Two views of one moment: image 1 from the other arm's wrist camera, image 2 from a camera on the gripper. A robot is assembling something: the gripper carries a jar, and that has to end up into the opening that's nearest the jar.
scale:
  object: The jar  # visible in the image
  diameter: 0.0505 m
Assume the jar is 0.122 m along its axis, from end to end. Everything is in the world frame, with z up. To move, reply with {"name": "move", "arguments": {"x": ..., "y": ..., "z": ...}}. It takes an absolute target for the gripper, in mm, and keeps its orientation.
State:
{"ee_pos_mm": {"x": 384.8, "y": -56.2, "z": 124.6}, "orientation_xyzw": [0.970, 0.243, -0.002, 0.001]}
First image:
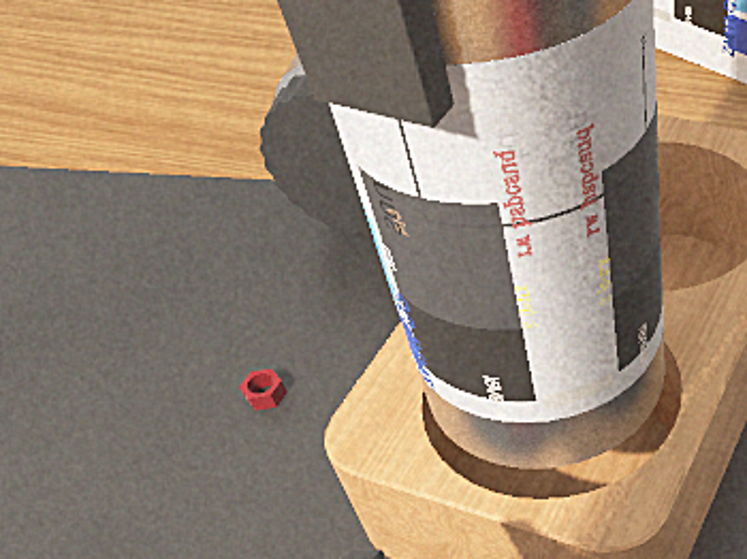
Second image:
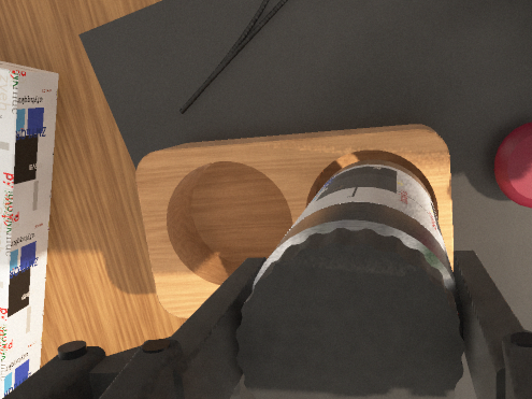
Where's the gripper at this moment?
{"x": 384.8, "y": -56.2, "z": 124.6}
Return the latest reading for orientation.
[0.970, 0.243, -0.002, 0.001]
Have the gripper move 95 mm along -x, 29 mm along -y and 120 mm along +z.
{"name": "move", "arguments": {"x": 289.8, "y": -85.2, "z": 244.6}}
